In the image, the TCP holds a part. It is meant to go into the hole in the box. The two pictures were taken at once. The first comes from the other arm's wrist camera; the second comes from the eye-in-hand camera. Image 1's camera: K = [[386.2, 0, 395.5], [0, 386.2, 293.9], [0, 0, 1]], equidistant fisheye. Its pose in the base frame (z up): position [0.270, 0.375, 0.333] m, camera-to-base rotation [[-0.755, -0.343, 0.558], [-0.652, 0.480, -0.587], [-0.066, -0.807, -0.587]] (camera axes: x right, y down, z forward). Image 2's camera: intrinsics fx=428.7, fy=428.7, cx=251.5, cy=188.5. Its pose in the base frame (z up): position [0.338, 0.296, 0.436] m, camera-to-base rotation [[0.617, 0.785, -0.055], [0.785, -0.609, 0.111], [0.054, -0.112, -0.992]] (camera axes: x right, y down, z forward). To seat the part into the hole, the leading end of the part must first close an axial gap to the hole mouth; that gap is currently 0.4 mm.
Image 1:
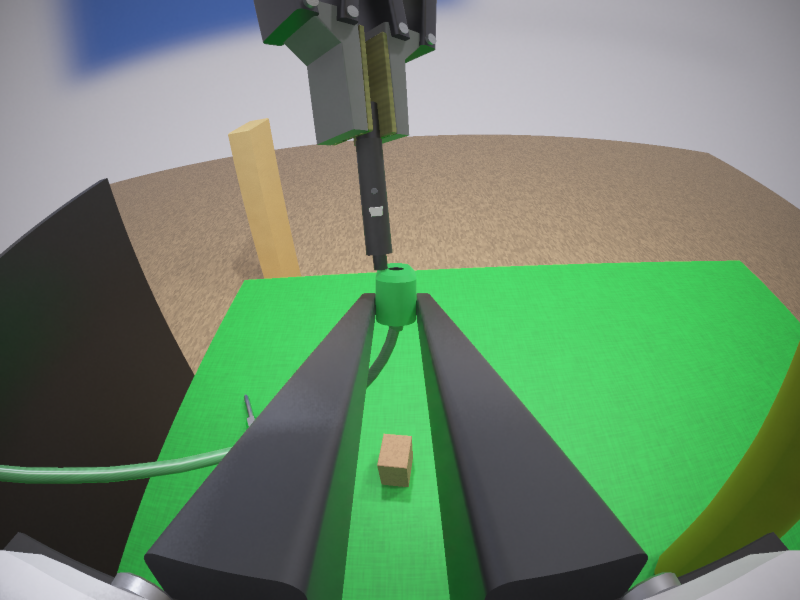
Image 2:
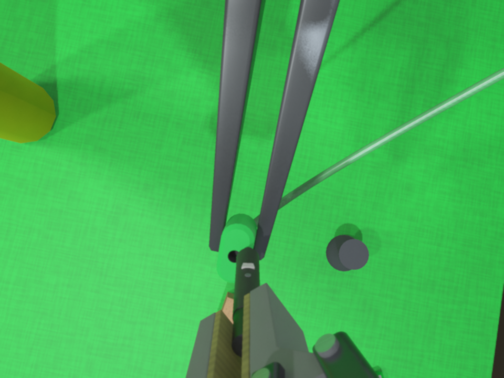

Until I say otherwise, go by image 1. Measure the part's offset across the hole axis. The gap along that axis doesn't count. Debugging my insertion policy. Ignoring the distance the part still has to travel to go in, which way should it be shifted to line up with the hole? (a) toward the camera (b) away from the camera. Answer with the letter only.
b

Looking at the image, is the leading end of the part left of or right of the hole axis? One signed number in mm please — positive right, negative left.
-5.1

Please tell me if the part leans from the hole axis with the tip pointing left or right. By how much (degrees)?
5° right

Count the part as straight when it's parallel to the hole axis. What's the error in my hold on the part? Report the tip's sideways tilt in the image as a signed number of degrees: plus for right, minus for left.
5°

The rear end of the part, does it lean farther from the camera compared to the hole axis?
Yes

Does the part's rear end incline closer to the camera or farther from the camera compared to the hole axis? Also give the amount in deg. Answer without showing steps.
5° farther

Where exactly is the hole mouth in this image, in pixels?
(396, 268)

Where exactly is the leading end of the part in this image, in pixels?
(380, 269)

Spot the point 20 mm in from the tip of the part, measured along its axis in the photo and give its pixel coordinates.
(375, 209)

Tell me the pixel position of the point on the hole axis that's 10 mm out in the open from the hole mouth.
(396, 239)

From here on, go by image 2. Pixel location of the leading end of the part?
(248, 251)

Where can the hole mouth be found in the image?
(234, 256)

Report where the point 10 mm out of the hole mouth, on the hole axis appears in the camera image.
(231, 266)

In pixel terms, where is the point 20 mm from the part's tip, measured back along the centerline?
(247, 277)

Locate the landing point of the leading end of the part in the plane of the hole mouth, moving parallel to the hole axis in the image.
(248, 251)

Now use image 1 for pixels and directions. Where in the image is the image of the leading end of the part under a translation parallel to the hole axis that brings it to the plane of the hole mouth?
(380, 270)

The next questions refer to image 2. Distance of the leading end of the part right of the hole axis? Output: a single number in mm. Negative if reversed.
4.8

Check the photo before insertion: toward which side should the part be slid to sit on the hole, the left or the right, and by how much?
The left, 4.8 mm
